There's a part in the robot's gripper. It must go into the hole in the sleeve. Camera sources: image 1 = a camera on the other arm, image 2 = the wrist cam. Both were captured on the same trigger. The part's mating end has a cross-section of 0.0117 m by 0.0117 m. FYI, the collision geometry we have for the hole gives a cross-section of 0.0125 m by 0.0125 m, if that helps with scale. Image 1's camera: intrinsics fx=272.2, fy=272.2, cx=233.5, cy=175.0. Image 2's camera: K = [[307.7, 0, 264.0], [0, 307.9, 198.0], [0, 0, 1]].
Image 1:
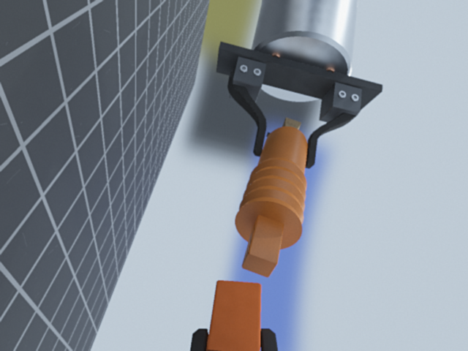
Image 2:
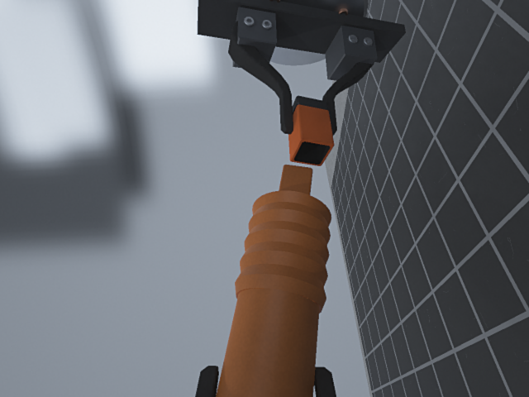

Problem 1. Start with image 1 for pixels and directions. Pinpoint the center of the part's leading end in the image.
(258, 266)

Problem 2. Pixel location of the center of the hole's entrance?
(239, 291)

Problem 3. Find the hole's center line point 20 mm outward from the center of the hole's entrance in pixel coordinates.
(243, 242)

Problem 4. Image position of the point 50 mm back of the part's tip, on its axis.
(277, 182)

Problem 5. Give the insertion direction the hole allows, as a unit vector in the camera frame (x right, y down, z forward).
[-0.09, 0.66, -0.74]

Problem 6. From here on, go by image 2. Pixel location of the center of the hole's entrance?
(311, 153)

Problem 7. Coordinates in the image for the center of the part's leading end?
(297, 174)

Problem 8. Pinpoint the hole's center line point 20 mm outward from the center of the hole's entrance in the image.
(316, 192)

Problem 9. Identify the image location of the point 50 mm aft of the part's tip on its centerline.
(278, 298)

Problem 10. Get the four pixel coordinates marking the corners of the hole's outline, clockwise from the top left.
(302, 141), (331, 146), (319, 165), (292, 160)

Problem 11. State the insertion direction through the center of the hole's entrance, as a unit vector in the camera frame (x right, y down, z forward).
[0.00, -0.83, 0.55]

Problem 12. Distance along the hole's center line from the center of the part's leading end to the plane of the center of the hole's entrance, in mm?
11.1 mm

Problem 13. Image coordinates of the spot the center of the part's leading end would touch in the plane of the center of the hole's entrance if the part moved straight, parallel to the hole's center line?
(295, 154)

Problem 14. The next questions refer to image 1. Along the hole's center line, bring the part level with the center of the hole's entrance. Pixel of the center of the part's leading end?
(257, 295)

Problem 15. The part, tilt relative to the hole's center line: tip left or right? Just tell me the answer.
Left

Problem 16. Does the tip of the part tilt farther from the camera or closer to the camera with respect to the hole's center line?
Closer

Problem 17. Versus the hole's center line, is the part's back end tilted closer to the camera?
No

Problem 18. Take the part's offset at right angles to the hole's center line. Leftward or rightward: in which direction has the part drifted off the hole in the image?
Rightward

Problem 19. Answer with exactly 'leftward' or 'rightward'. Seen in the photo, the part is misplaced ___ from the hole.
rightward

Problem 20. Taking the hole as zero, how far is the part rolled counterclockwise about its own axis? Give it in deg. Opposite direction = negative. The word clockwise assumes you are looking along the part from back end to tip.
14

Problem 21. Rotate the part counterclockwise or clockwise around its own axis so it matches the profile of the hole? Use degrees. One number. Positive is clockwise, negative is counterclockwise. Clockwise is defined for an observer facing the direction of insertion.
14

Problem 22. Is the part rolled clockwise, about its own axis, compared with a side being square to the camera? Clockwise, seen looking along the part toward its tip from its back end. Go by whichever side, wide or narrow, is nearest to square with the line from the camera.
No
